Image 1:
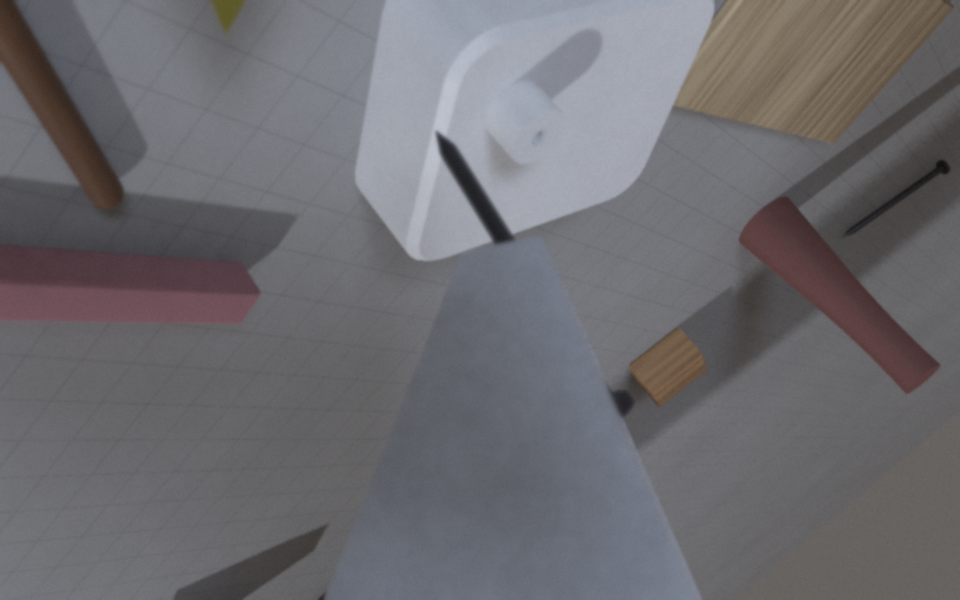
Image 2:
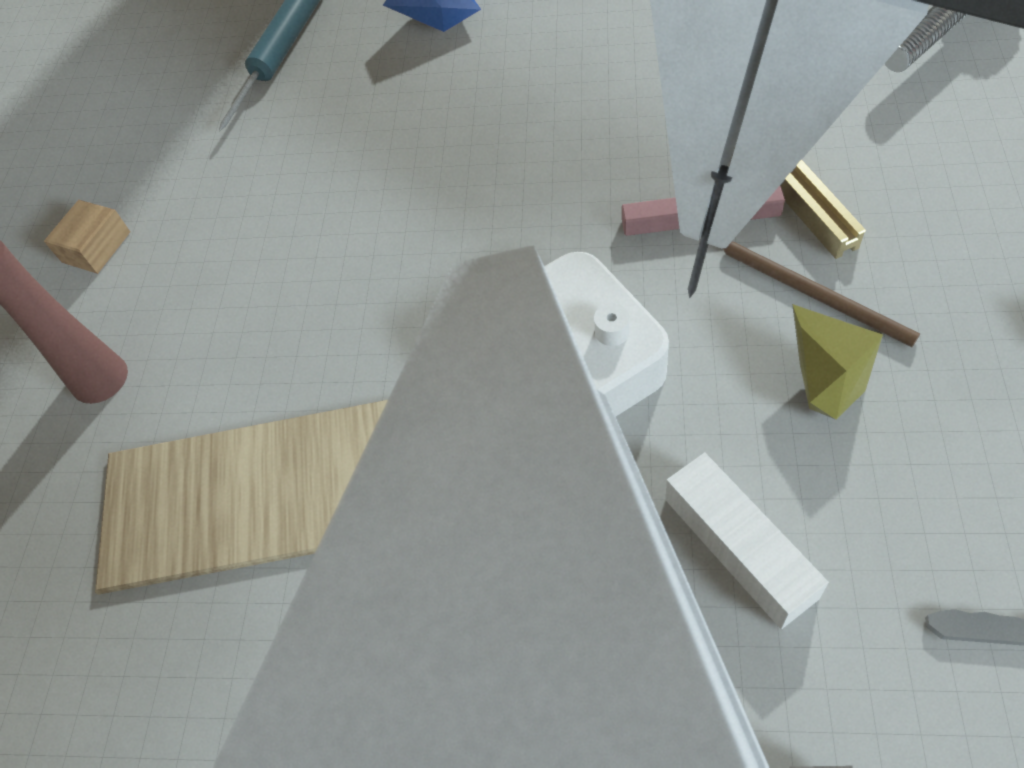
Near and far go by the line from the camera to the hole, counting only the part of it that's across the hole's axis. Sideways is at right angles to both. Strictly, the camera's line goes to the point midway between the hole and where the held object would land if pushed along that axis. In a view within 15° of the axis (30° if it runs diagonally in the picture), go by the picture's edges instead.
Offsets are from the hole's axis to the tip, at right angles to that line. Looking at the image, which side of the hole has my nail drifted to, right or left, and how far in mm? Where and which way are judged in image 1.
Left, 9 mm
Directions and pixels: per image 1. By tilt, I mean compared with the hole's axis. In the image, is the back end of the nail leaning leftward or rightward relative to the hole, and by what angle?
Leftward, 6.0°
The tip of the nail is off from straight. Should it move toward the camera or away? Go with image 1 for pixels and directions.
toward
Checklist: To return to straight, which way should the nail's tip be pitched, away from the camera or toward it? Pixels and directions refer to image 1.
The tip should be pitched 5.8° toward the camera.
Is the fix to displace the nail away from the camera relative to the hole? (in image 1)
Yes
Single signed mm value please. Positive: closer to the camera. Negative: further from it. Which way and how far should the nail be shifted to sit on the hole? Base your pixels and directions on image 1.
-19
